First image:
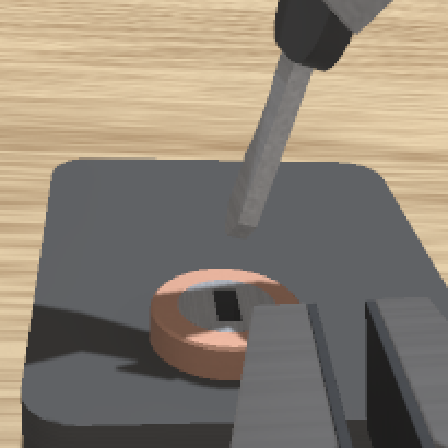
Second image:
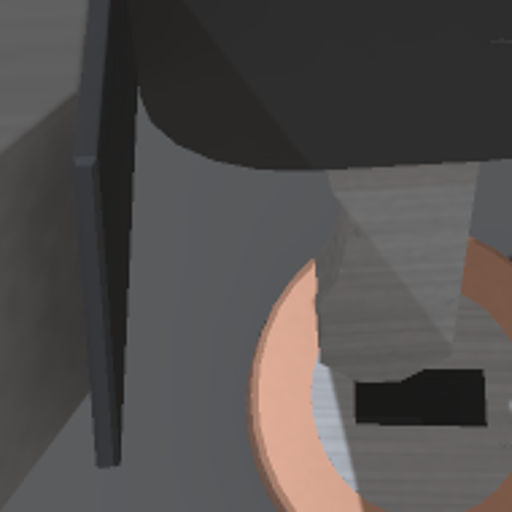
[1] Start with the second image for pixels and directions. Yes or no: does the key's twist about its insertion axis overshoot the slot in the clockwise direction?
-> No
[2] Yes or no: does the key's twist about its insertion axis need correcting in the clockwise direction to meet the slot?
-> Yes
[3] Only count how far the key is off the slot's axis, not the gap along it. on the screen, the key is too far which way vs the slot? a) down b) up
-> b
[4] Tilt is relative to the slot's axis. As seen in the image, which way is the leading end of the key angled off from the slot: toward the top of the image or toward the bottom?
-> bottom
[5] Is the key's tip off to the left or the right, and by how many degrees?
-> The right, 5°
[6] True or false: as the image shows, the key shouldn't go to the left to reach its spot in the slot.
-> True
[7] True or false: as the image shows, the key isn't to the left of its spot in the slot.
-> False
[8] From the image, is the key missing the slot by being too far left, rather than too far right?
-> Yes
